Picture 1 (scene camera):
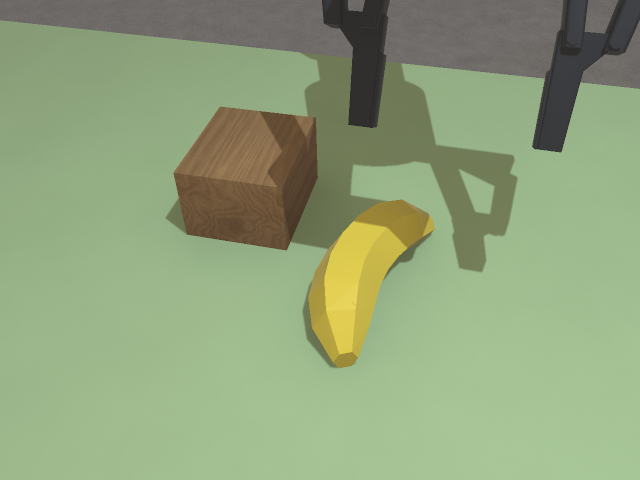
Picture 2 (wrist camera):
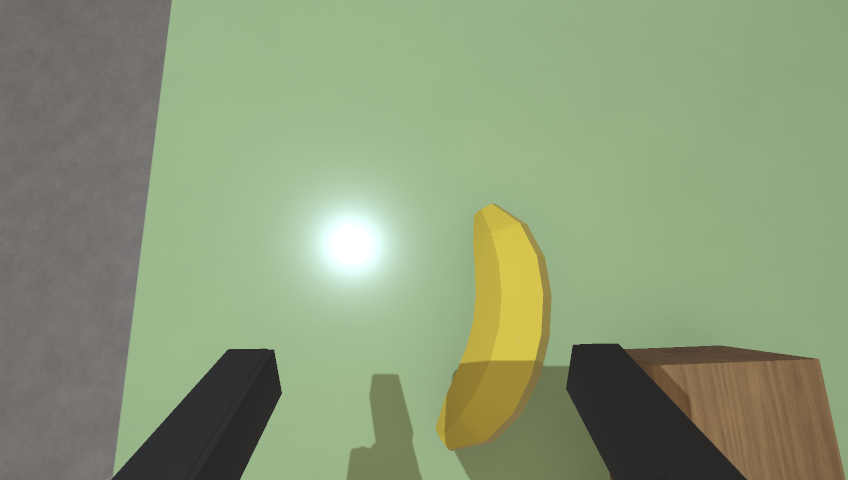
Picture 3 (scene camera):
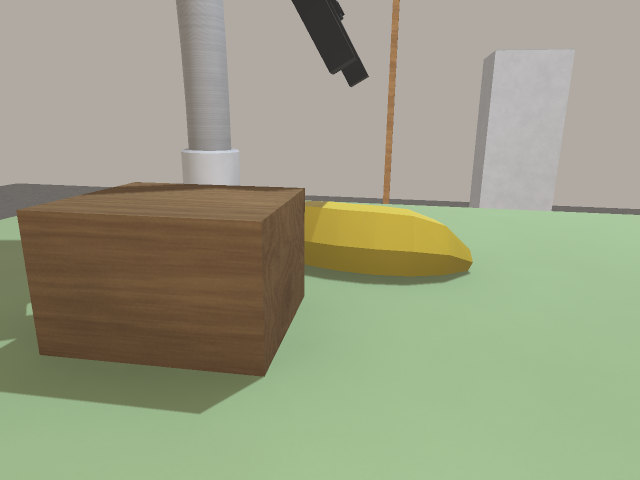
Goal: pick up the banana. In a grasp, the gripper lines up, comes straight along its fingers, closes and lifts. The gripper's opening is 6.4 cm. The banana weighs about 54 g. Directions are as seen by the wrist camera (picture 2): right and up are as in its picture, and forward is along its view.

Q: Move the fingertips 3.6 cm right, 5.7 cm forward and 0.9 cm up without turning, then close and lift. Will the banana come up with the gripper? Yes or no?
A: No

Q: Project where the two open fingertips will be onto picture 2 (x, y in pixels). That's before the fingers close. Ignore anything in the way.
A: (435, 293) and (605, 290)

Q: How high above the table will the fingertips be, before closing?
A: 3.4 cm
